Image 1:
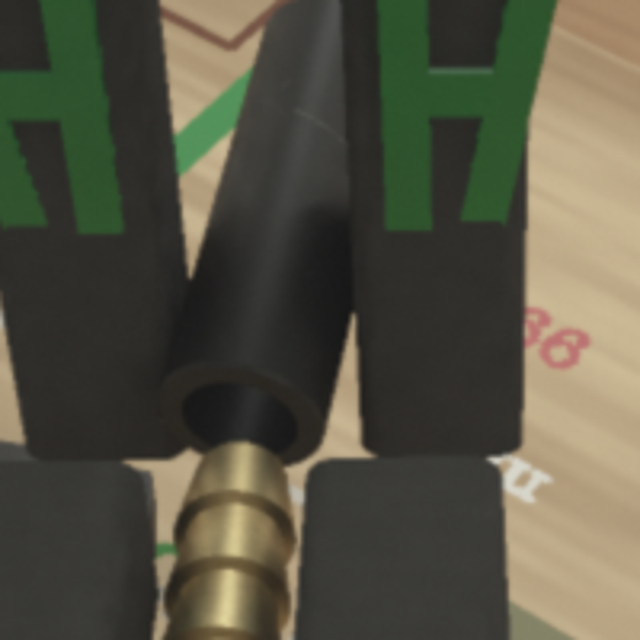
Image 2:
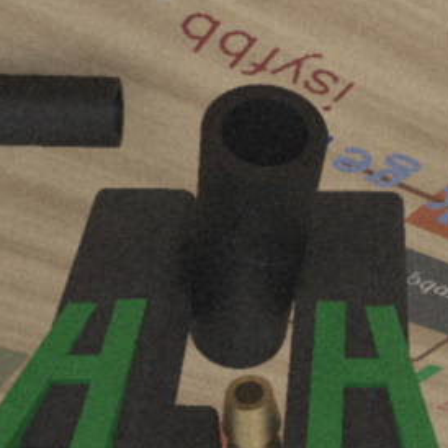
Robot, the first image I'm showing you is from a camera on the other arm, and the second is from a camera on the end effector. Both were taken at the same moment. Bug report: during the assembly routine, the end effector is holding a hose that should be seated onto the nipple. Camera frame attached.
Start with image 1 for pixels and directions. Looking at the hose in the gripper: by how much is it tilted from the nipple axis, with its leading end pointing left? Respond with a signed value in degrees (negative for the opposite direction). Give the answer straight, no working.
6
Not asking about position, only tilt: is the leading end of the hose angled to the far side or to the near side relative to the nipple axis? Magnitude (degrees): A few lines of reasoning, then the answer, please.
Leading end at (239, 420)
30 mm back along its center line: (323, 102)
If it were straight, that would be at (267, 188)
The difference has a component of 102.1 px to the near side
At about 11.88 px/mm, that's 102.1 / 11.88 = 8.6 mm
Its back end leans asin(8.6 / 30) = 17° that way, so its leading end points to the far side
Answer: 17° to the far side
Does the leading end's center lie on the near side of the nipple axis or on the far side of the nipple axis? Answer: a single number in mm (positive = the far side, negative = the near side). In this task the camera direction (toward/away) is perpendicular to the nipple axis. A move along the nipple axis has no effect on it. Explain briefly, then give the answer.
Image 1: leading end at (239, 420), nipple at (241, 480)
Image 2: leading end at (238, 326), nipple at (249, 392)
Let g be the gap along the axis, d the offset away from image 1's camera, and s the offset to the right in image 1
s ≈ -0.5 mm
In image 1 it looks 3.9 mm out along the axis: 0.62 g - 0.79 d = 3.9
In image 2 it looks 7.6 mm out along the axis: 0.67 g + 0.75 d + 0.01 s = 7.6
Solving: g = 9.0 mm, d = 2.1 mm
Answer: 2.1
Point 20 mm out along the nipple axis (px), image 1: (261, 301)
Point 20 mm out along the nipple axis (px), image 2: (237, 267)
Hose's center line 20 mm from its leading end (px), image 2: (251, 229)
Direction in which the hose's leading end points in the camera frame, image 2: [-0.17, 0.56, 0.81]
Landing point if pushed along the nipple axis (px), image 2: (243, 379)
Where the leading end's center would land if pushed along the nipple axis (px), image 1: (229, 506)
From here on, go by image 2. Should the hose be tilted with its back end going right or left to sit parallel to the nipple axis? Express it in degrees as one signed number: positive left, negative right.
6
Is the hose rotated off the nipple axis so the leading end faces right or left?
Left
